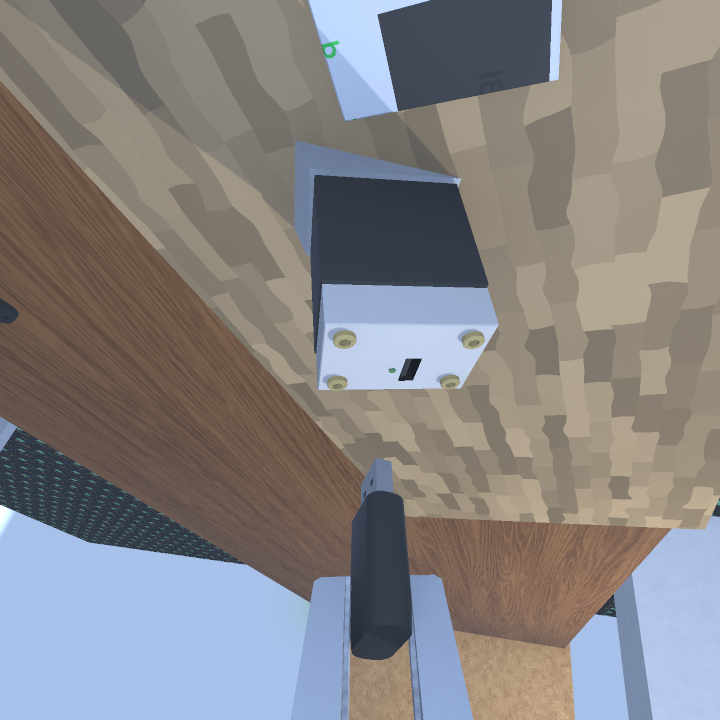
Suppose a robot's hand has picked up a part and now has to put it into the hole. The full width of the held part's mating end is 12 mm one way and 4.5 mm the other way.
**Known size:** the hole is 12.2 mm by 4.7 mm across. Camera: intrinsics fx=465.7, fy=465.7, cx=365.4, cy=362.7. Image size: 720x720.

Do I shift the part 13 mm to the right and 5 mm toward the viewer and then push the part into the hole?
Not yet. Tilt the part's tail end 3° to the right and 20° away from the viewer, pivoting on its leading end. Turn it 13° anticlockwise, as seen from its tail end. Then make that move, and slide it straight in.
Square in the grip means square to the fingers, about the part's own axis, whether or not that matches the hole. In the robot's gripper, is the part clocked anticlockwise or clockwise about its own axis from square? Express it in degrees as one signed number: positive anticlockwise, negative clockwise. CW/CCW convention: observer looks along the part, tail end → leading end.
-21
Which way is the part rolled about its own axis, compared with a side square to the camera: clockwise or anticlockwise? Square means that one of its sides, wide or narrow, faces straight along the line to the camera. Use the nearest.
clockwise
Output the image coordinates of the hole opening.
(409, 369)
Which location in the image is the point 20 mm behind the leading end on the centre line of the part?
(377, 540)
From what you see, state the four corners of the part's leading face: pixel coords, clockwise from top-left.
(375, 457), (391, 460), (375, 488), (360, 484)
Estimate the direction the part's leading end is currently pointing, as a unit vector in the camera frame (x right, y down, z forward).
[-0.01, -0.60, 0.80]
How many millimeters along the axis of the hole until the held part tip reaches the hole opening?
28 mm
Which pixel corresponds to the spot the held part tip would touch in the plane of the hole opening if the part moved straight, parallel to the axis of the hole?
(366, 383)
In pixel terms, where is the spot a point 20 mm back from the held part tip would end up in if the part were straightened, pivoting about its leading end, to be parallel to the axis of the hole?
(384, 551)
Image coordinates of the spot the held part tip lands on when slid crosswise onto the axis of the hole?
(425, 460)
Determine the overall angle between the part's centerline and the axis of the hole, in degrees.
20
